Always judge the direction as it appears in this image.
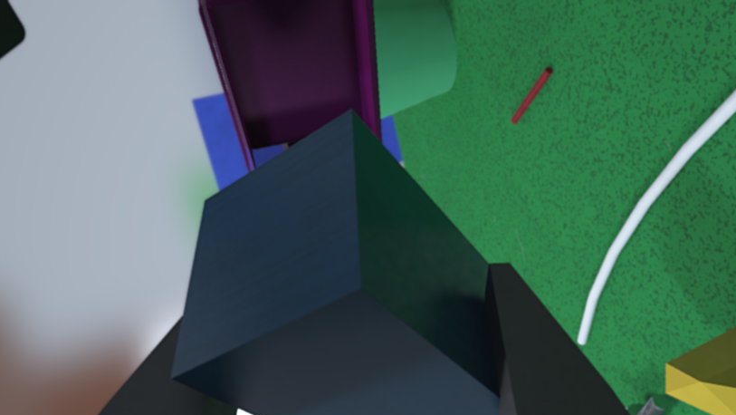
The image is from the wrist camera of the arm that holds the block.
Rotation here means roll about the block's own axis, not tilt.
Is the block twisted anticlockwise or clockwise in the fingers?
anticlockwise
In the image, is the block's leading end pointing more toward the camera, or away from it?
away
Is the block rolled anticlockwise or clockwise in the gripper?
anticlockwise
